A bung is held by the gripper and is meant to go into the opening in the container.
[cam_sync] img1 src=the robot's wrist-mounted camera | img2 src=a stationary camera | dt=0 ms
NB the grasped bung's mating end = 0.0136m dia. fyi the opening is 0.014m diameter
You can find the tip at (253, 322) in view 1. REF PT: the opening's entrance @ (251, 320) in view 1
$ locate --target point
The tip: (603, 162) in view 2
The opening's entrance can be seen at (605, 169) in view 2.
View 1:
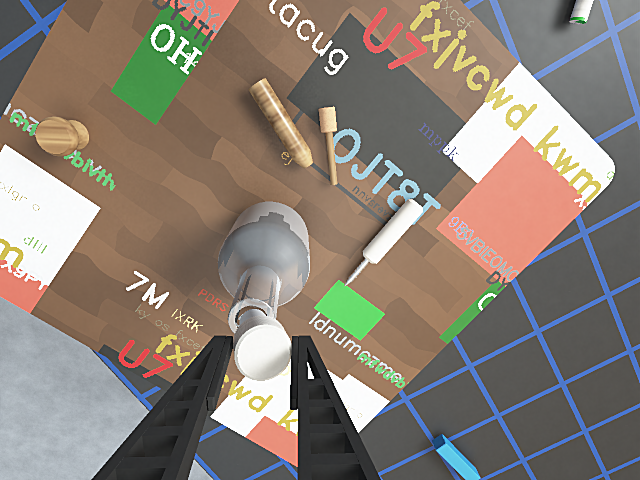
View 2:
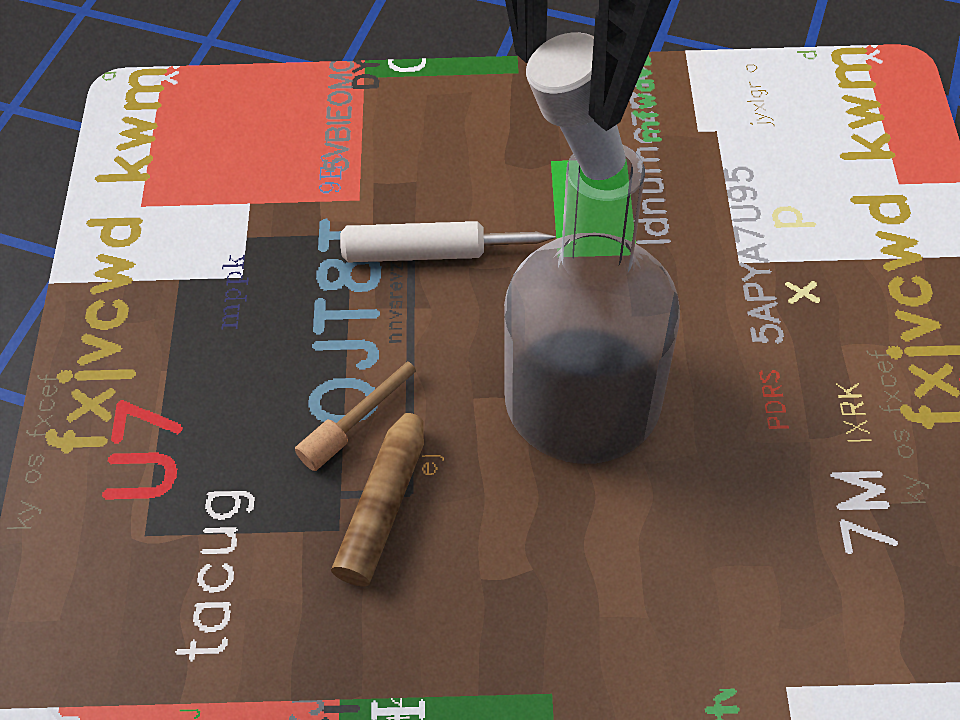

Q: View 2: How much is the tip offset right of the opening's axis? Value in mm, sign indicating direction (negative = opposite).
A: -0.8
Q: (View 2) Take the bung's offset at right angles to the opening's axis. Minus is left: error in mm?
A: -0.8 mm
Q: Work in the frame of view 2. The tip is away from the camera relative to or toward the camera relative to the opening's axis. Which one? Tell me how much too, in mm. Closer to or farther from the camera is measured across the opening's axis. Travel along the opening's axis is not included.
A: Away, 0.6 mm
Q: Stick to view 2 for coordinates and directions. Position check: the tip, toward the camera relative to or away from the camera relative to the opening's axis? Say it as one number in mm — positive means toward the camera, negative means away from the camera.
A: -0.6
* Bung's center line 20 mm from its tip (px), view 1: (258, 337)
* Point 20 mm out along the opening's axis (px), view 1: (245, 347)
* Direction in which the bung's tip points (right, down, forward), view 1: [-0.26, -0.07, 0.96]
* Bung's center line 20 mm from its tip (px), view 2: (583, 109)
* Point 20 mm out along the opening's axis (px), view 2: (611, 114)
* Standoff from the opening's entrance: 2.0 mm
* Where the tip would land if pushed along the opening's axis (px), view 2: (602, 167)
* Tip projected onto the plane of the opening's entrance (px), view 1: (254, 320)
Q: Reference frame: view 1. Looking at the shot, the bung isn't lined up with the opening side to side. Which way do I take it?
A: Left
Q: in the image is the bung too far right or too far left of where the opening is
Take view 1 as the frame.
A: too far right
